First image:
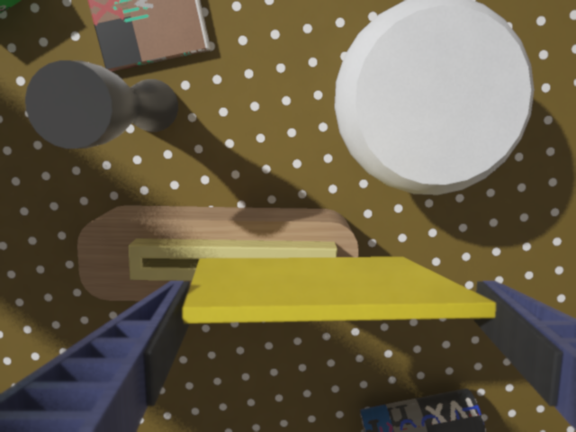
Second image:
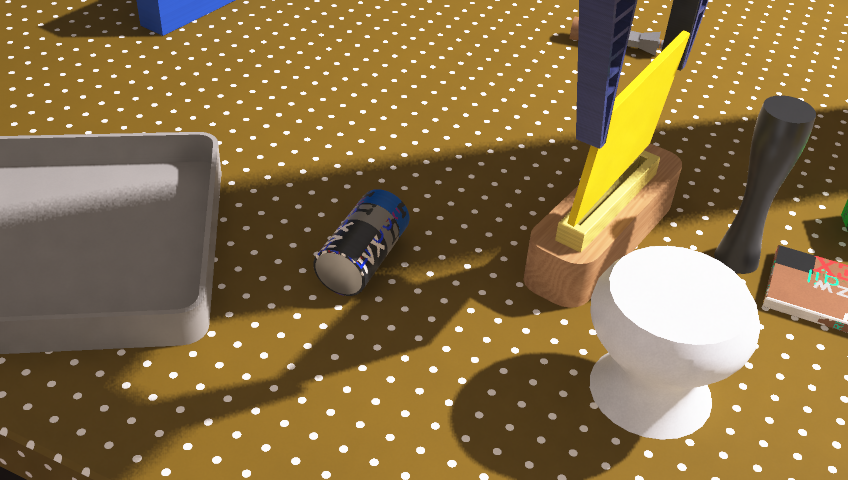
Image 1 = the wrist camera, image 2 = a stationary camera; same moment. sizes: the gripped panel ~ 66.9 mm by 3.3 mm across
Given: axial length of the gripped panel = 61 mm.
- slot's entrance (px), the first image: (232,264)
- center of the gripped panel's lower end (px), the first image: (303,262)
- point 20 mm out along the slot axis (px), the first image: (226,282)
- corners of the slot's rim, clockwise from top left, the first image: (141,258), (323,261), (323,270), (142,267)
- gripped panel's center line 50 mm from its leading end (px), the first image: (333,299)
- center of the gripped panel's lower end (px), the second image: (610,181)
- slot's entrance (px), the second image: (612,187)
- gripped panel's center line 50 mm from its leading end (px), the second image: (640,93)
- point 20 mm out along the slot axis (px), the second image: (619,152)
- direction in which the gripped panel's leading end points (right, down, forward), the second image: [-0.09, 0.65, 0.76]
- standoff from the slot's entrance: 21.8 mm
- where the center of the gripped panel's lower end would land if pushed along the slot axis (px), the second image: (601,220)
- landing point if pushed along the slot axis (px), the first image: (301,245)

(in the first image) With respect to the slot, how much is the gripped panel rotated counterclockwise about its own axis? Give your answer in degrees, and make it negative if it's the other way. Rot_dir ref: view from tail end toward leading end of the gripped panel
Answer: 0

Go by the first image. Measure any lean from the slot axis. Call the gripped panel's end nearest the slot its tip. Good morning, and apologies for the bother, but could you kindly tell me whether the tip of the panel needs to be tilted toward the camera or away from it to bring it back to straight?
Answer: Toward

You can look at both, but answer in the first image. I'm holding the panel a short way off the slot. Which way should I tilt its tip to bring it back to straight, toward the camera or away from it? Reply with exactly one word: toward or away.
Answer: toward

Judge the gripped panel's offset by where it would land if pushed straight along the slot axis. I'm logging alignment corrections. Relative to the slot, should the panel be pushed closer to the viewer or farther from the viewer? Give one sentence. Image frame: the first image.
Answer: It should be pushed farther from the viewer.

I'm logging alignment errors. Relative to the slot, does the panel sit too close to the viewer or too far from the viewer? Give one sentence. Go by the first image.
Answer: It sits too close to the viewer.

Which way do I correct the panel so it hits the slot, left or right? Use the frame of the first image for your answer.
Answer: left

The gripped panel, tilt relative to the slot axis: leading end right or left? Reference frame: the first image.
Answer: left

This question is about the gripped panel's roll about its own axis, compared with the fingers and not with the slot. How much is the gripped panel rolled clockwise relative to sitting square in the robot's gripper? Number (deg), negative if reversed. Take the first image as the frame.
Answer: 1

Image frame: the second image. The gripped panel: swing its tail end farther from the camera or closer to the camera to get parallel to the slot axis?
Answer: farther
